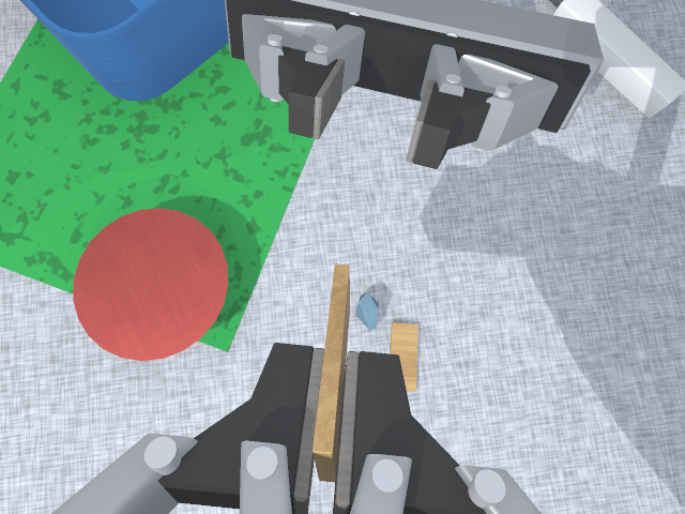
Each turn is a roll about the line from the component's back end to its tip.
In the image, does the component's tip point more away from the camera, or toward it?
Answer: away
